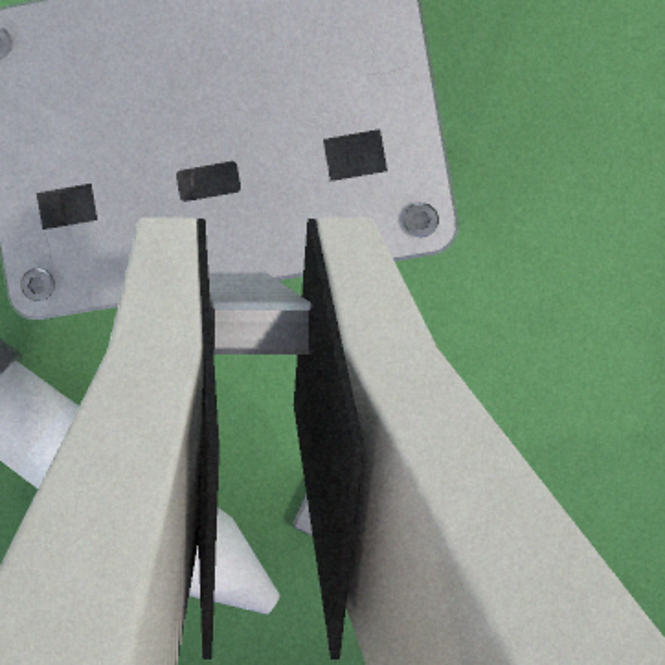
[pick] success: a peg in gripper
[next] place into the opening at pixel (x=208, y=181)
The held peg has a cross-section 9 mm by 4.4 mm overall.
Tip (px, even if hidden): (231, 291)
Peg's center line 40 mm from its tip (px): (260, 328)
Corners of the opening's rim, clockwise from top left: (175, 171), (236, 160), (241, 191), (180, 202)
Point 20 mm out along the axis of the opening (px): (193, 180)
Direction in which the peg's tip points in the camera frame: [0.00, -0.03, 1.00]
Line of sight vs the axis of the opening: 6 degrees
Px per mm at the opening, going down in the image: 6.6
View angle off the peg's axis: 6 degrees
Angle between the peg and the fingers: 30 degrees
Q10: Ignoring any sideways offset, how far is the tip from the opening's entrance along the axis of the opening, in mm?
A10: Unclear from nearly end-on: probably 35 to 55 mm. A look from the side would help.
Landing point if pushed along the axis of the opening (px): (255, 268)
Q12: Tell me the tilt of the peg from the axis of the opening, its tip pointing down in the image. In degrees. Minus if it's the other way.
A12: 1
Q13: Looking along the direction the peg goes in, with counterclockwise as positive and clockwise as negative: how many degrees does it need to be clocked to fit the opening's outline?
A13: 10°
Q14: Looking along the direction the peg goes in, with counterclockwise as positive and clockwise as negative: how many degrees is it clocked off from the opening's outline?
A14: -10°
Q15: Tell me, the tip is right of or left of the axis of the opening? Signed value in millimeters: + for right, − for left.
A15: 7.1
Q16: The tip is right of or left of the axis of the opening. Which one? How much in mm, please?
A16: Right, 7.1 mm
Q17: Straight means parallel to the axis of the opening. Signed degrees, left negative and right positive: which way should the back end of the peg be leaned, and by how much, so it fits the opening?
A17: -8°
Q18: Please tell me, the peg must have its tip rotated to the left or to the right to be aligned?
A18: To the right.
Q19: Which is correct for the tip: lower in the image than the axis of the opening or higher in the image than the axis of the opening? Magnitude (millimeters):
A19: Lower, 13.0 mm
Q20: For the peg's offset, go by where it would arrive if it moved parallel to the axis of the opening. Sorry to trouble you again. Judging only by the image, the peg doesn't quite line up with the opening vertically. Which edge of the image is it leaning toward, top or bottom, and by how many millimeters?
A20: Bottom, 13.0 mm
